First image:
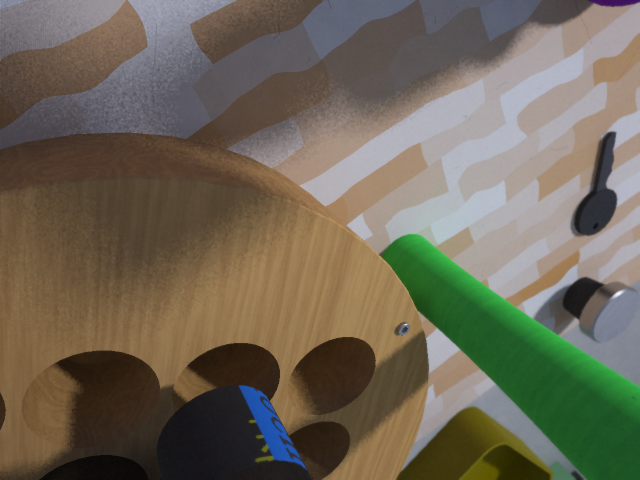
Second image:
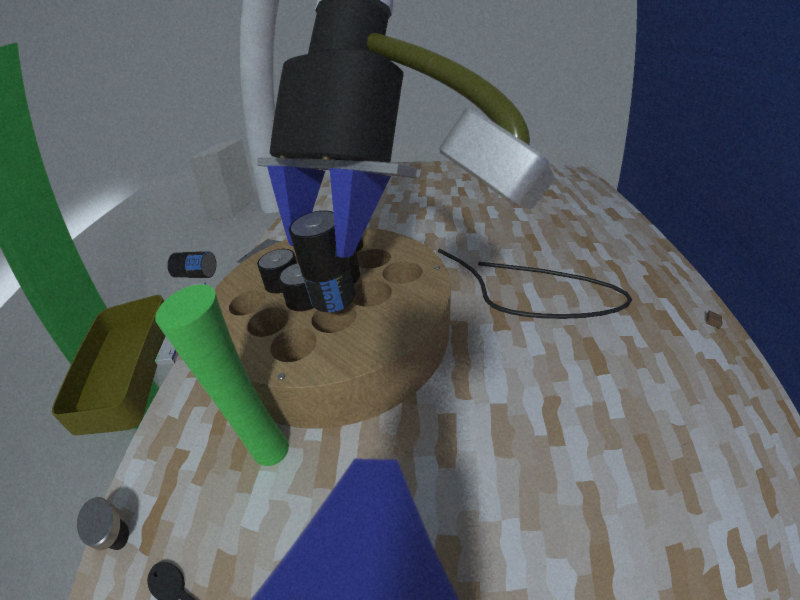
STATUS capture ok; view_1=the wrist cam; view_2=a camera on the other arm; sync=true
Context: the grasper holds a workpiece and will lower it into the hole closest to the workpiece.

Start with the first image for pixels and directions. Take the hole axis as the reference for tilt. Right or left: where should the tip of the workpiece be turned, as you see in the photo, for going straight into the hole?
right

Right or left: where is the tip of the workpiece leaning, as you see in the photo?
left
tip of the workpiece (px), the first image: [218, 433]
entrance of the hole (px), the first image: [228, 387]
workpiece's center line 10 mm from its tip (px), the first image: [228, 460]
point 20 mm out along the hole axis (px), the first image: [244, 438]
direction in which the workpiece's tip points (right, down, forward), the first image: [-0.46, -0.38, 0.81]
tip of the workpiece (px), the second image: [333, 296]
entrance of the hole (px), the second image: [333, 317]
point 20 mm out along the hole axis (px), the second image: [328, 295]
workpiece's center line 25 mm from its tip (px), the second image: [325, 269]
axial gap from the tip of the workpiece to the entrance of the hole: 14 mm
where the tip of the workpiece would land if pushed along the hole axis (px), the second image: [336, 311]
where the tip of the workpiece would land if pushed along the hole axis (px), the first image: [209, 398]

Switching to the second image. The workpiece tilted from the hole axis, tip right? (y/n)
yes
